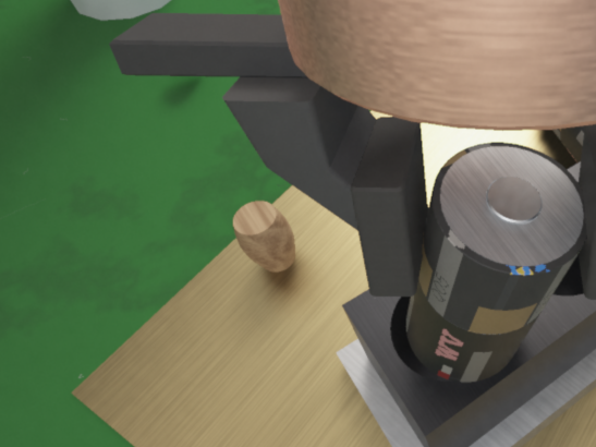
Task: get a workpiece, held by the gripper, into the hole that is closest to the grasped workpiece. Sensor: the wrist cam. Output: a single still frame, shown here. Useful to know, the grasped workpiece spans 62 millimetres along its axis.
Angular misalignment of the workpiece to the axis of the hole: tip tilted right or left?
Left
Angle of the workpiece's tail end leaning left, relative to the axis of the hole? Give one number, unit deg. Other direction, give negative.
-12
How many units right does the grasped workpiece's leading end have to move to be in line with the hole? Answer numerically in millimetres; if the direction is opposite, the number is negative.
-4
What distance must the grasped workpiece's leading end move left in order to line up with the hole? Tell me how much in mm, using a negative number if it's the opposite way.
4
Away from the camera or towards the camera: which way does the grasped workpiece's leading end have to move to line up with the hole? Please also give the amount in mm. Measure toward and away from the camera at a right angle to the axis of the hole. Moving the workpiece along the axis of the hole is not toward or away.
4 mm away
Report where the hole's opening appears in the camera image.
(449, 322)
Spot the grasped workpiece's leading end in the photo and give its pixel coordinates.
(463, 325)
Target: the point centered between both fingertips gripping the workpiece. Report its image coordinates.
(500, 255)
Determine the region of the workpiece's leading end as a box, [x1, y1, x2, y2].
[406, 275, 519, 382]
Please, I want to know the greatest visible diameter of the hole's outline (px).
119
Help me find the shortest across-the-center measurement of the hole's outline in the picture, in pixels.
109
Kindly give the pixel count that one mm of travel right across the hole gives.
3.4
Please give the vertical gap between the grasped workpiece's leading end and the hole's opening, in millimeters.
4
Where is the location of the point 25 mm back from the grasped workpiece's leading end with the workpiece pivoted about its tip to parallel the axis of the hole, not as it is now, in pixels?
(459, 284)
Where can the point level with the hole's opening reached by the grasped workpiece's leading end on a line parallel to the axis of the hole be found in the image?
(464, 331)
